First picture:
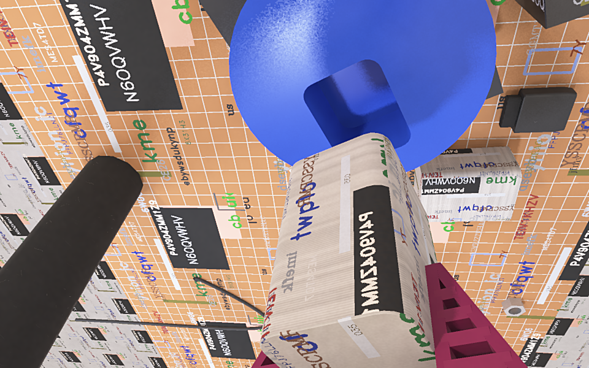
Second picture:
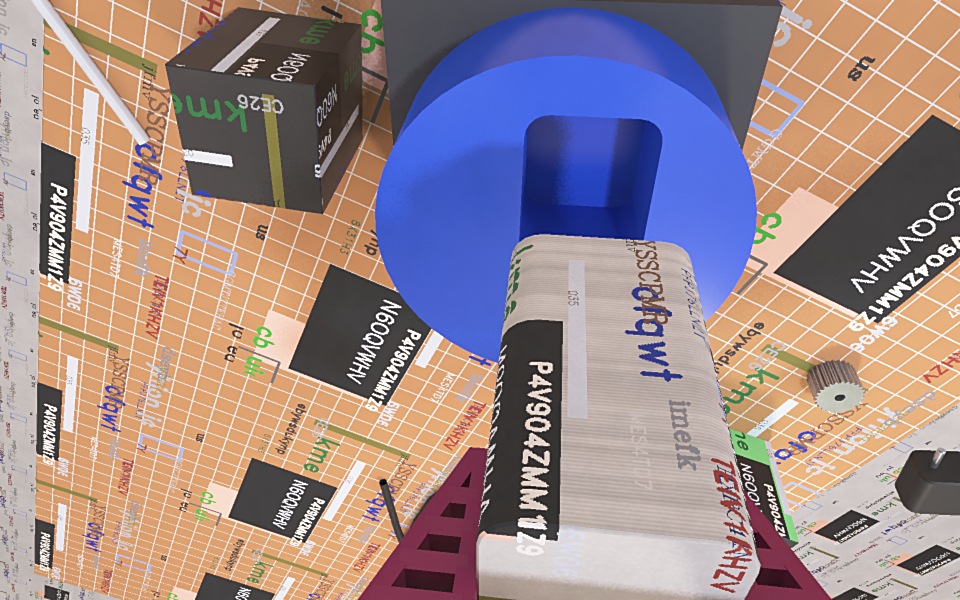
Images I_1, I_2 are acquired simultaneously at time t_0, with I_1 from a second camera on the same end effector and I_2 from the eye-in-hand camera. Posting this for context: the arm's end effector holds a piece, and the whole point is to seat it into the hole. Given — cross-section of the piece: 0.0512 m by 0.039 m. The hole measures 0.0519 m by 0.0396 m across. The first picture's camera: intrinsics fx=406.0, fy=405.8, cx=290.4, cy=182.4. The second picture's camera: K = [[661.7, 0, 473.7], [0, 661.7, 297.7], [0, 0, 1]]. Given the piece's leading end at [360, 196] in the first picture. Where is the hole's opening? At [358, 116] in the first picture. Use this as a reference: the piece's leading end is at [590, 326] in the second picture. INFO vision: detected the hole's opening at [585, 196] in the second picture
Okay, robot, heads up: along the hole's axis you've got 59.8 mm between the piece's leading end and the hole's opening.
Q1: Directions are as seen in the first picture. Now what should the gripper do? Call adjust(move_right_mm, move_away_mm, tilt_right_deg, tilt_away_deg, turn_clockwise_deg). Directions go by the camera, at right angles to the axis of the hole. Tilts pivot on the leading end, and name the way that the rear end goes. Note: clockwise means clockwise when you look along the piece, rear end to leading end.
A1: adjust(-0.1, -0.3, 0, 0, 0)
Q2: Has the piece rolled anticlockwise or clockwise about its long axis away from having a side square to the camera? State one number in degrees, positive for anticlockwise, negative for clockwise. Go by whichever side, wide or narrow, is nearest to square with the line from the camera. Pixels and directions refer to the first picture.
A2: 22.5
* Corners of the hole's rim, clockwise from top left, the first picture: [297, 90], [374, 53], [415, 141], [344, 167]
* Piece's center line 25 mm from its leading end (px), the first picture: [362, 245]
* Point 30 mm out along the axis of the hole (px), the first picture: [359, 151]
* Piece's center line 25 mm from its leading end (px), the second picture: [592, 406]
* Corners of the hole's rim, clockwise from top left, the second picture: [525, 113], [667, 120], [638, 268], [517, 260]
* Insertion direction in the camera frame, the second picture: [0.11, -0.64, 0.76]
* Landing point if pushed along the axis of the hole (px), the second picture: [585, 196]
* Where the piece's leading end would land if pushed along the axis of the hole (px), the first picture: [358, 117]
